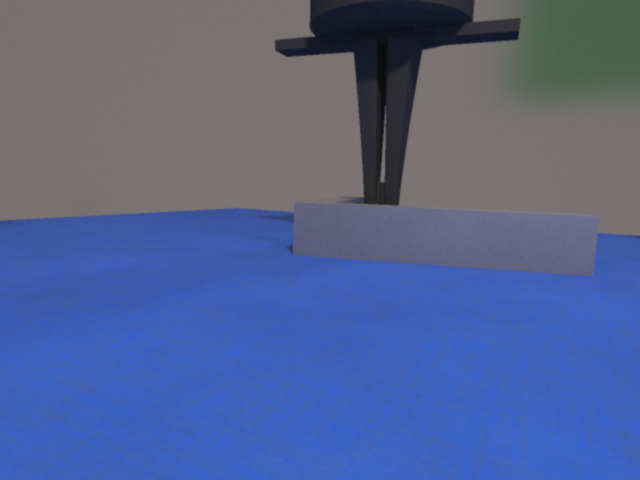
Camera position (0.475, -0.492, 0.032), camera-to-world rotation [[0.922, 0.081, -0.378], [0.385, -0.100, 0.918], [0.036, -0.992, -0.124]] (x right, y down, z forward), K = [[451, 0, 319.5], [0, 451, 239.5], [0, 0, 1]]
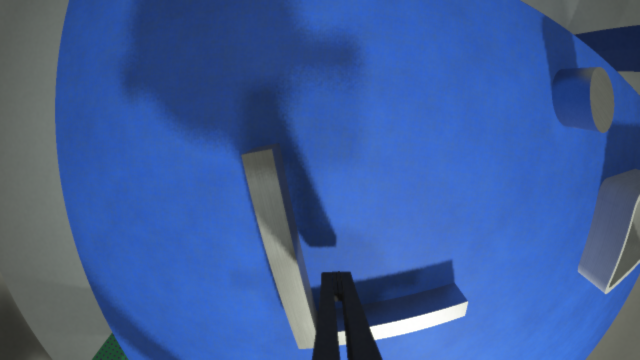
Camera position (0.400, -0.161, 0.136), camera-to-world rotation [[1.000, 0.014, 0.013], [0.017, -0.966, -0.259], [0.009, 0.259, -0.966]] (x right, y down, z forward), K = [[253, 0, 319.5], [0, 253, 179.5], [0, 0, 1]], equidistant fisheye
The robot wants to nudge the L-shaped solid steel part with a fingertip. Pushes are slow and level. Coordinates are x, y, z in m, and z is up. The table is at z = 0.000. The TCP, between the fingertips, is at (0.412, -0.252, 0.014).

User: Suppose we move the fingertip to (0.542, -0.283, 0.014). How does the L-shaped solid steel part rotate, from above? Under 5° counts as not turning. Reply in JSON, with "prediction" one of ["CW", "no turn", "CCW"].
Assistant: {"prediction": "no turn"}

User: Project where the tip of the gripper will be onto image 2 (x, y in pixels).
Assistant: (496, 292)
